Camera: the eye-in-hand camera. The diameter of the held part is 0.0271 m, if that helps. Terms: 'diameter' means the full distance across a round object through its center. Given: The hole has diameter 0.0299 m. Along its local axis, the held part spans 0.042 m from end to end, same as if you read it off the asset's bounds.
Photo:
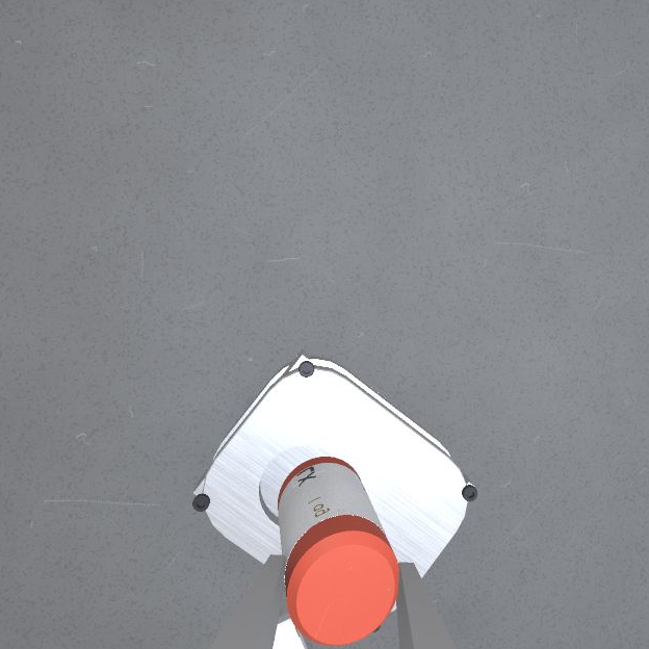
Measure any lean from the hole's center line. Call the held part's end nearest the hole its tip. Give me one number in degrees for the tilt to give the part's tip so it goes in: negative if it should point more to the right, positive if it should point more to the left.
-7°

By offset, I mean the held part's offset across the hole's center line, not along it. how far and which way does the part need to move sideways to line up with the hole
6 mm left

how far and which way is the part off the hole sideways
6 mm right

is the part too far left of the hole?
no

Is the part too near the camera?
Yes

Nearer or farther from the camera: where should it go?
farther
